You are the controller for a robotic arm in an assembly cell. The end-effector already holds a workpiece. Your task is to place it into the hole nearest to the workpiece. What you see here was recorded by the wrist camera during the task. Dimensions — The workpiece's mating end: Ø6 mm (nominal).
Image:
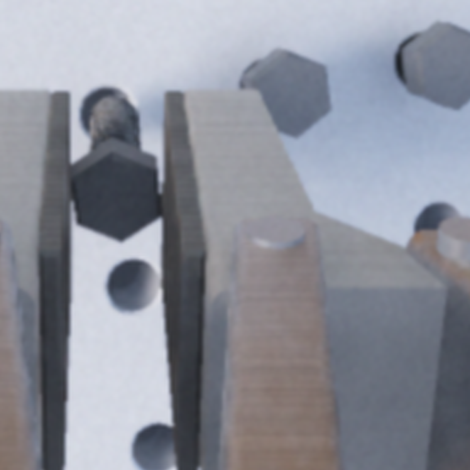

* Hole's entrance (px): (109, 114)
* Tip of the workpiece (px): (114, 118)
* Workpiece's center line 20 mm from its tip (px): (116, 187)
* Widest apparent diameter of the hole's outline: 56 px
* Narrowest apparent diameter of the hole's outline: 54 px
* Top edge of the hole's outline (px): (109, 86)
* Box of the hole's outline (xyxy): [81, 86, 136, 142]
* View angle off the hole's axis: 12°
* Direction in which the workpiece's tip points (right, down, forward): [0.00, -0.42, 0.91]

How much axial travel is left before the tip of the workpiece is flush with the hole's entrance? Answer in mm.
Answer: Can't tell exactly from nearly end-on: probably 0 to 17 mm. A look from the side would help.
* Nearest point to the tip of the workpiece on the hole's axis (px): (114, 117)
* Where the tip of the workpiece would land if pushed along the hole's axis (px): (109, 115)

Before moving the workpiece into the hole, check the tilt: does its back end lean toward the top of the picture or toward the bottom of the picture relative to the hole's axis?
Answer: Down
